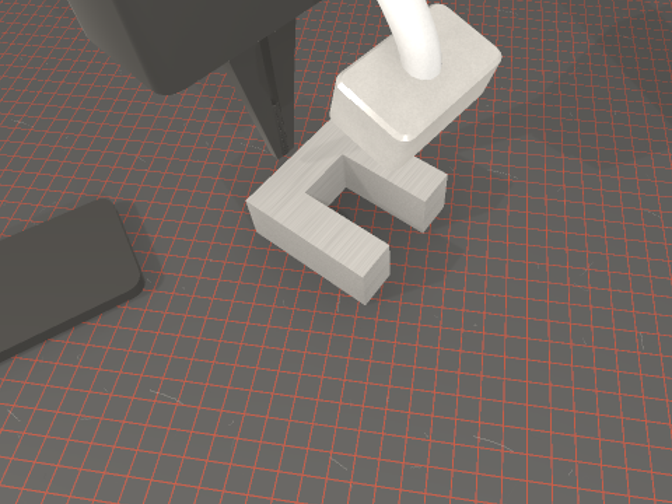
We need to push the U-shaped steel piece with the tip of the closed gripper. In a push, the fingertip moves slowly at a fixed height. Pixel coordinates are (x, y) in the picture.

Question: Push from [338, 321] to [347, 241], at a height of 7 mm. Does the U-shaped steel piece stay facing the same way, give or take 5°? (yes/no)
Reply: no
